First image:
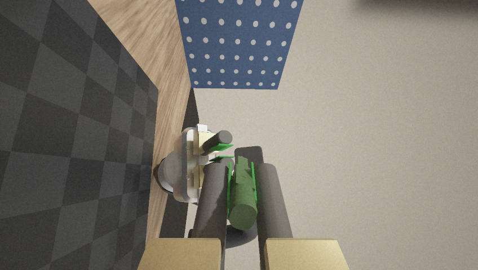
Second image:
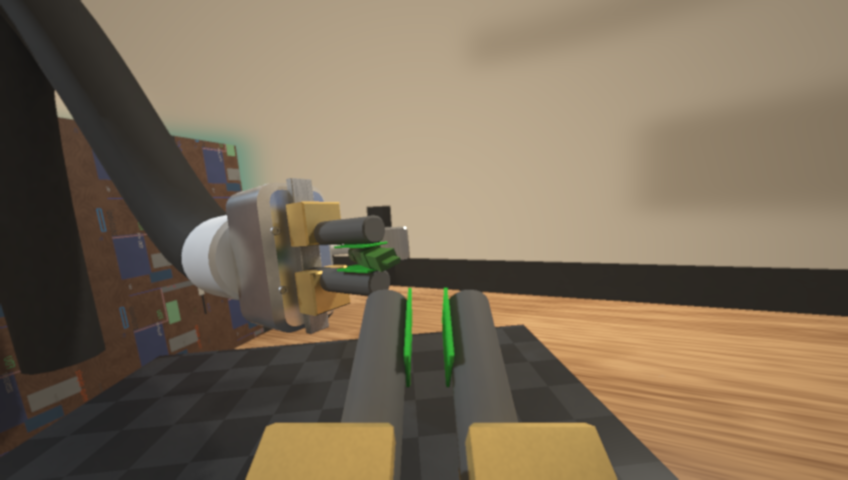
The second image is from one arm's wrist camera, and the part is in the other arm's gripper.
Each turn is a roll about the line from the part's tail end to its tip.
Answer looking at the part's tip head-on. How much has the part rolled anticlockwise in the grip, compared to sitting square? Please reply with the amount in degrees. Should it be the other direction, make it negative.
19
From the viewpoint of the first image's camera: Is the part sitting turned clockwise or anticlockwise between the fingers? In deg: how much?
clockwise, 19 degrees
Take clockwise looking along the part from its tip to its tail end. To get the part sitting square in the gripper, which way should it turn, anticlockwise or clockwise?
clockwise
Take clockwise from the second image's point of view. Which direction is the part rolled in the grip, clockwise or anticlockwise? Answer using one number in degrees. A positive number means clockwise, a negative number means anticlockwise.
-19
